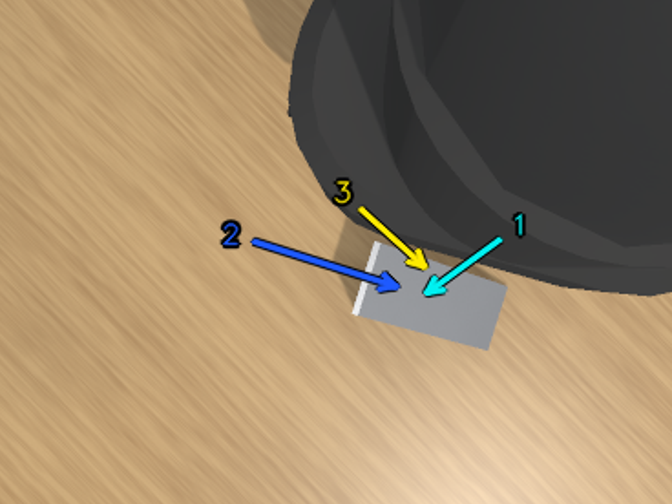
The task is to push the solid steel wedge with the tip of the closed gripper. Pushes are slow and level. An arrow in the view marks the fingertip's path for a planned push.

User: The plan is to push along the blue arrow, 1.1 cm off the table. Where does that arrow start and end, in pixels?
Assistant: From (254, 241) to (395, 286)

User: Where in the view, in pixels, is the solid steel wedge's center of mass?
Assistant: (412, 292)

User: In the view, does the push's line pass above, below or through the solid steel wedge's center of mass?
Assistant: Through it

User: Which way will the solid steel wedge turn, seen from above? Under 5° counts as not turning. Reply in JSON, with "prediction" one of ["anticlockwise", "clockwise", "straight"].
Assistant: {"prediction": "straight"}
